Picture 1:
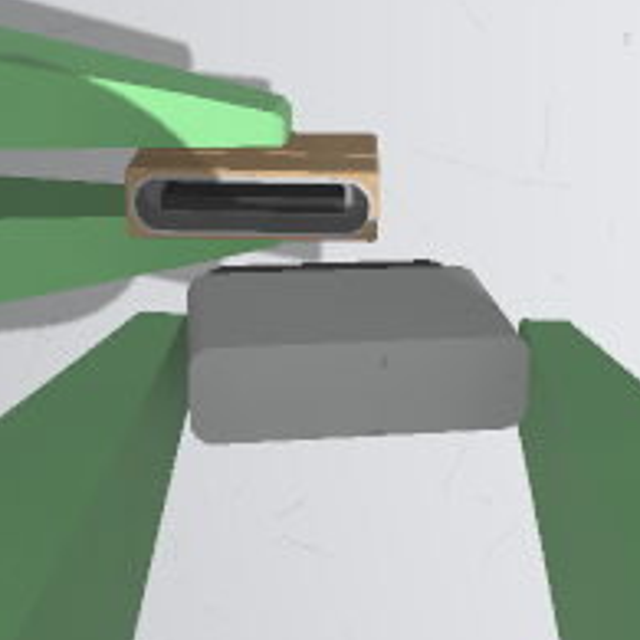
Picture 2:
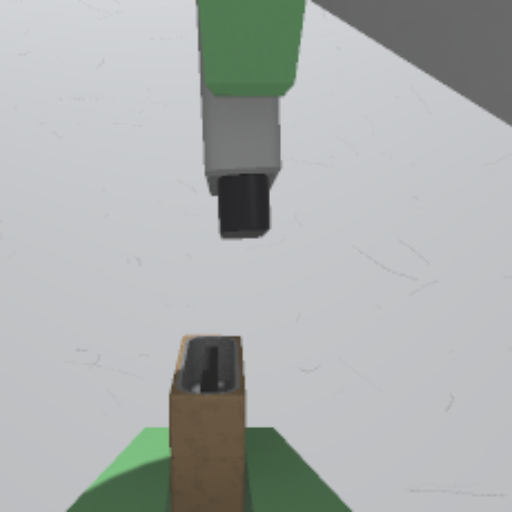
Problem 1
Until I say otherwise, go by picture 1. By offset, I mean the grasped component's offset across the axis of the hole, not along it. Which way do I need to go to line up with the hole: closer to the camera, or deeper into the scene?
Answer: Closer to the camera.

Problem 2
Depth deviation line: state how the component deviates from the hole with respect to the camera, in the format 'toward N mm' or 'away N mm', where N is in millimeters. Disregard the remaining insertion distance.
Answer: away 3.4 mm

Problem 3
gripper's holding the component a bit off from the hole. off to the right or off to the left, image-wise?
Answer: to the right

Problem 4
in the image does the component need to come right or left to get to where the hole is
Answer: left

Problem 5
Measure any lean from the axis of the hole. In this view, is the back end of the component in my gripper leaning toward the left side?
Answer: No

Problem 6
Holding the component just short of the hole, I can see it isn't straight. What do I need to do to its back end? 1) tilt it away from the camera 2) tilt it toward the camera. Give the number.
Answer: 1

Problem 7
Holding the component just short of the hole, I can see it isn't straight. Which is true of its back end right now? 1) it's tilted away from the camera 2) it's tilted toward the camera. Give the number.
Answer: 2
